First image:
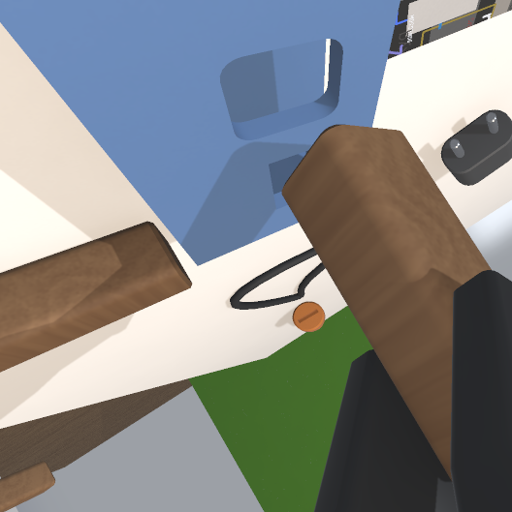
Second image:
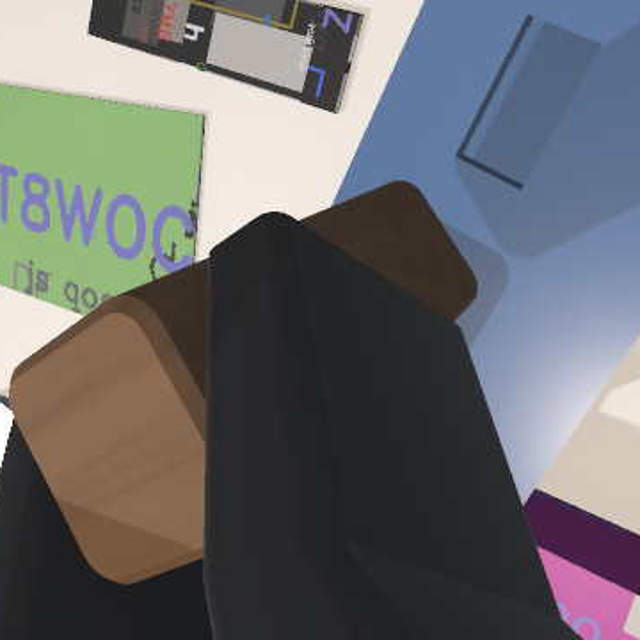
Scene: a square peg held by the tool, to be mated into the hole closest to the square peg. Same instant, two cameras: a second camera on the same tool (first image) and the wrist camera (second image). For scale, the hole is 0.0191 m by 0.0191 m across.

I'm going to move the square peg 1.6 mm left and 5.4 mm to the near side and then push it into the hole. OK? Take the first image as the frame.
Not yet. Roll the square peg 30° counterclockwise, as seen from its rear end. Then make that move, and guide it straight in.

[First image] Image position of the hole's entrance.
[288, 93]

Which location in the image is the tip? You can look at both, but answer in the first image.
[342, 159]

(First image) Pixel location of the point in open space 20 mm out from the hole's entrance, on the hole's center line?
[351, 192]

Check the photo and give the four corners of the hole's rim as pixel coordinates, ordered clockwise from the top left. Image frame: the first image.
[214, 62], [344, 34], [337, 113], [237, 145]

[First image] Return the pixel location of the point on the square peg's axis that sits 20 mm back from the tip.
[401, 254]

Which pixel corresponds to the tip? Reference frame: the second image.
[391, 263]

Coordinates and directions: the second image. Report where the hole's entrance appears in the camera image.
[428, 284]

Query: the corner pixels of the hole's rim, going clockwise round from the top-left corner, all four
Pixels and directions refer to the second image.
[399, 197], [519, 264], [456, 372], [348, 301]

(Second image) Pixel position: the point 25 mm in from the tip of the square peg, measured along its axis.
[308, 320]

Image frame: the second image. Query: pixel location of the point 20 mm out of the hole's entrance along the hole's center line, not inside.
[375, 321]

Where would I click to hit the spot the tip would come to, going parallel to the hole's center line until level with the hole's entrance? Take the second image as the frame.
[421, 247]

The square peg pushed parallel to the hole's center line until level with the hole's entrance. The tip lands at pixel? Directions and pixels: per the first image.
[307, 105]

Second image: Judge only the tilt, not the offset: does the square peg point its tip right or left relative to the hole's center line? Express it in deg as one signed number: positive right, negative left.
-1

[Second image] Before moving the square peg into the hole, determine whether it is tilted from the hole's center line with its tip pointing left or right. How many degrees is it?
left, 1°
